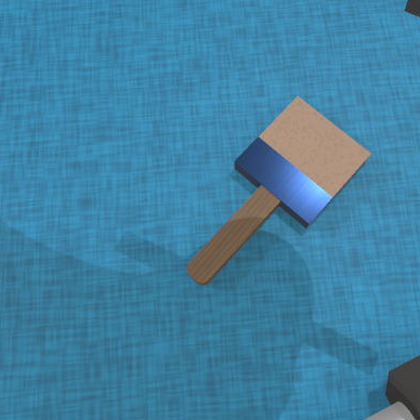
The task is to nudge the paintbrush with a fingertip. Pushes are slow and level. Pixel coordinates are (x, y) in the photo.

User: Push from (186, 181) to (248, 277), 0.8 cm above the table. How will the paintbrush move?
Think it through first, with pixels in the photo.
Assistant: In the photo, it goes mostly down.
The center of mass is at (281, 183).
The push's line passes left of the center of mass.
Pushing down, left of the center of mass, turns it counterclockwise.
Answer: It slides, and turns counterclockwise by about 25° (seen from above).
